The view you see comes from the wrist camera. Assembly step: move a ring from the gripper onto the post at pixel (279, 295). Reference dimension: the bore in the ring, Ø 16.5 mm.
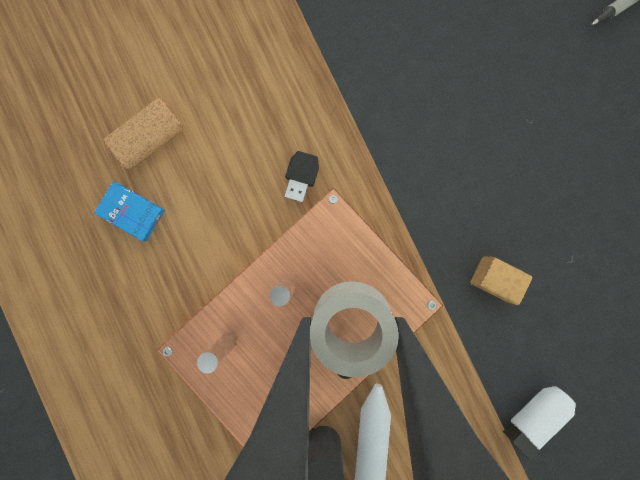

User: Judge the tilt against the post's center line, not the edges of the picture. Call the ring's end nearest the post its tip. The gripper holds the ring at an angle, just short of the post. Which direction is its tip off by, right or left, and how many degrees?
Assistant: Right, 4 degrees

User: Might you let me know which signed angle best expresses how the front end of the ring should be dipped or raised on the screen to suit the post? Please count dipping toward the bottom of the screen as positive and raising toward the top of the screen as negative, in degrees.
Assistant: +8°

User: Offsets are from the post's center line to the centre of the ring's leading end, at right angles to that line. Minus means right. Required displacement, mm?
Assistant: 30.8 mm
